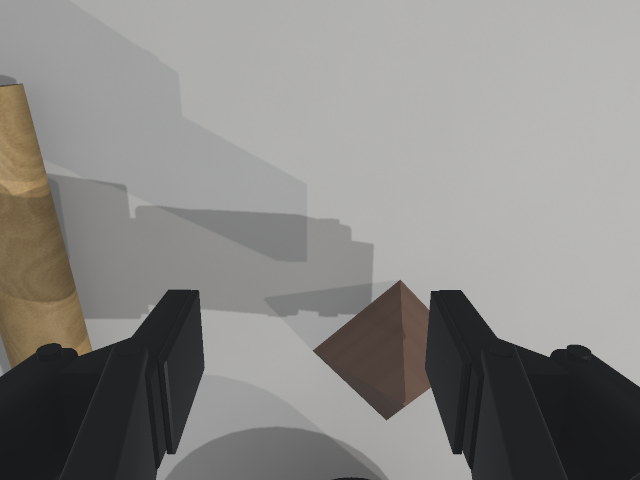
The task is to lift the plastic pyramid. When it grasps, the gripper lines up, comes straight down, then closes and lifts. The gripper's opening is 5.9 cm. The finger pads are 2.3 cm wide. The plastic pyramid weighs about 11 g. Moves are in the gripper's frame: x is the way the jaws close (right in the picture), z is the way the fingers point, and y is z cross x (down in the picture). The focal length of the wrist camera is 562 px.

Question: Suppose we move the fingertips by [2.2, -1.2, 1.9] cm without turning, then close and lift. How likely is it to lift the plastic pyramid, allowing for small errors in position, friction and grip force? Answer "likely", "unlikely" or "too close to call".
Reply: unlikely
